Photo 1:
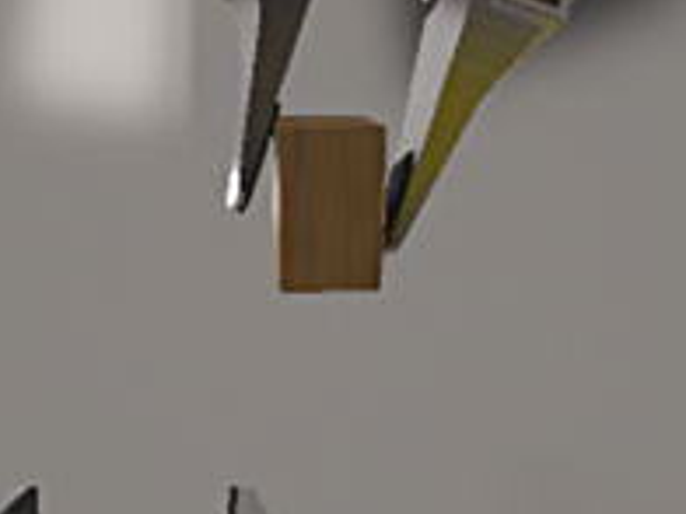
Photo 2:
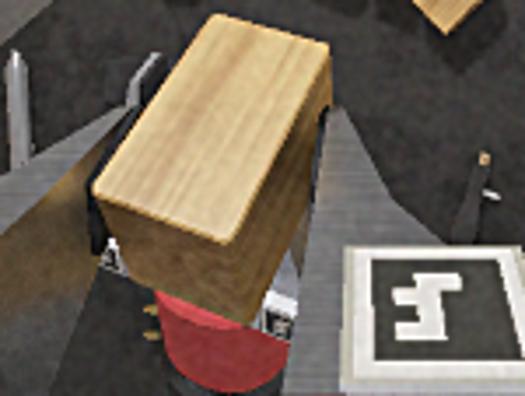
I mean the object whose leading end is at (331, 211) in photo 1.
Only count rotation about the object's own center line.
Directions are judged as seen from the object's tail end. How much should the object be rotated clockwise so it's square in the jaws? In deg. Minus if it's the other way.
-20
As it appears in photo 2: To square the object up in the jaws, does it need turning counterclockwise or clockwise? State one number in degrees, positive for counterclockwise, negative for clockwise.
20
